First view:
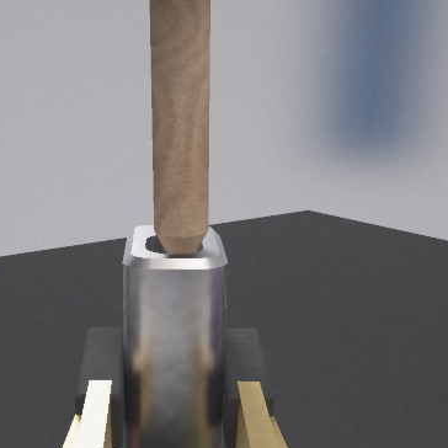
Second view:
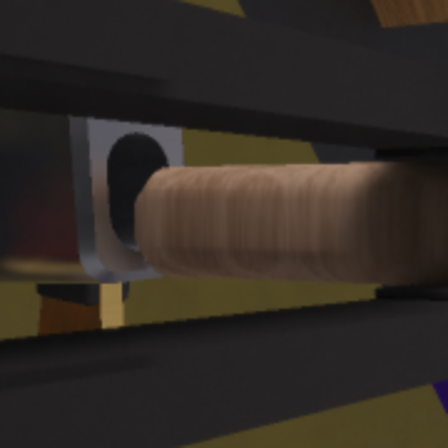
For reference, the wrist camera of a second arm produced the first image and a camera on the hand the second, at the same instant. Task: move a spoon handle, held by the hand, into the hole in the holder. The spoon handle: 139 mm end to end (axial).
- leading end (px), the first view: (181, 247)
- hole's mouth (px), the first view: (174, 243)
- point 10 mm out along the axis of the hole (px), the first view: (174, 190)
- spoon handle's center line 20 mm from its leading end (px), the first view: (181, 136)
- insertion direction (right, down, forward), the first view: [0.00, 0.92, 0.38]
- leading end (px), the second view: (151, 221)
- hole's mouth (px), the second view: (140, 191)
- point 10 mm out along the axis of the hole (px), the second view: (193, 189)
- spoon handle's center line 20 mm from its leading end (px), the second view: (258, 222)
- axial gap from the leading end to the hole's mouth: 0.3 mm
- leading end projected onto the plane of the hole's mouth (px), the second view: (150, 222)
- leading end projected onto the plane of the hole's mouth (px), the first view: (181, 249)
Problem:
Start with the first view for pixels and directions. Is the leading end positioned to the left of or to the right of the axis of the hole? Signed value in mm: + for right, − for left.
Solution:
1.5
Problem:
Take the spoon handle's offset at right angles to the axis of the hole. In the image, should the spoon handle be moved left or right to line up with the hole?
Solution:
Left
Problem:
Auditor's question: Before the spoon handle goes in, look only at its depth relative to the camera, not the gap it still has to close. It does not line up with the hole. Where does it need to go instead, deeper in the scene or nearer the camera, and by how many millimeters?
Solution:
Deeper in the scene, 4.5 mm
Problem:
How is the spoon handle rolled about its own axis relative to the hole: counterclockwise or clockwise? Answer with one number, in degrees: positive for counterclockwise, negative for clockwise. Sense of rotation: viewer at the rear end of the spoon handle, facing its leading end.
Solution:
-3
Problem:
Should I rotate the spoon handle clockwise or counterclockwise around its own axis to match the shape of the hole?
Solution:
counterclockwise
